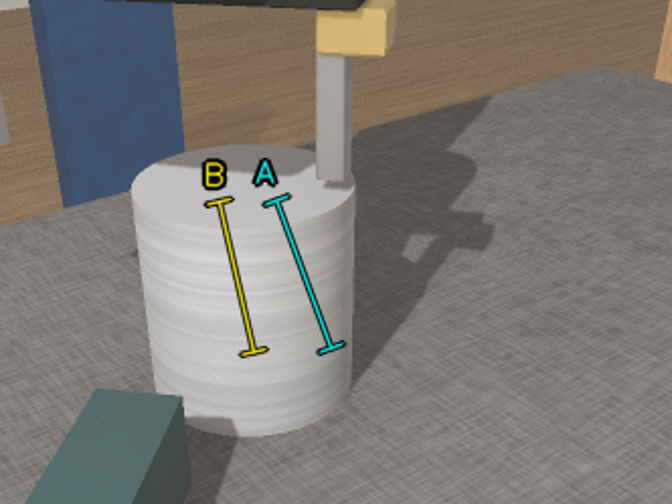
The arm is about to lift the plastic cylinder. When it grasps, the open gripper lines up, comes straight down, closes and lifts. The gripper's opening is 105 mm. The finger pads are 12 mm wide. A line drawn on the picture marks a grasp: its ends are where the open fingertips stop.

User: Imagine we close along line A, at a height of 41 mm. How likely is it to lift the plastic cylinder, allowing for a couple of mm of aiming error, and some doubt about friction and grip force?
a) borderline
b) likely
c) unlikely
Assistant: b
